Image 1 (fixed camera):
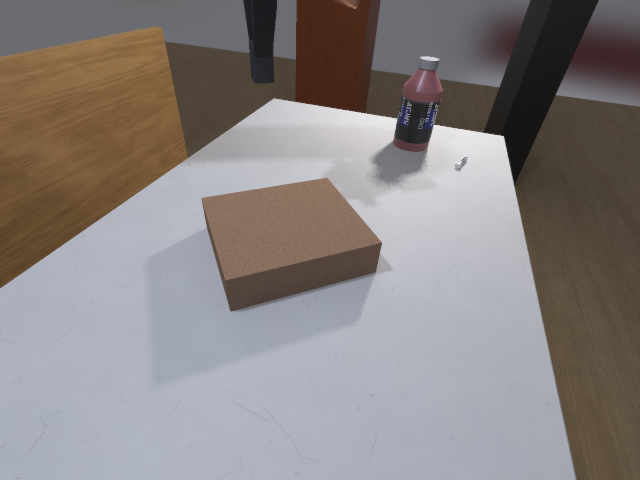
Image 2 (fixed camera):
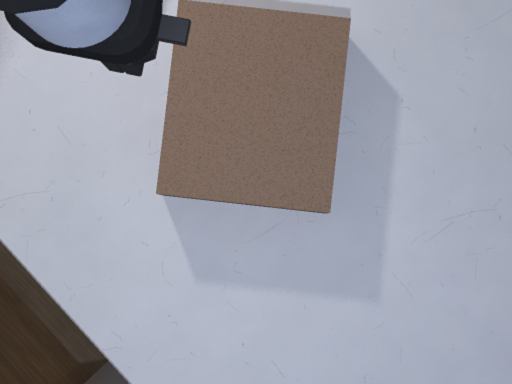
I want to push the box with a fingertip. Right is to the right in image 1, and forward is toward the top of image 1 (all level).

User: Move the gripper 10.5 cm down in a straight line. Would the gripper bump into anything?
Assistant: No.
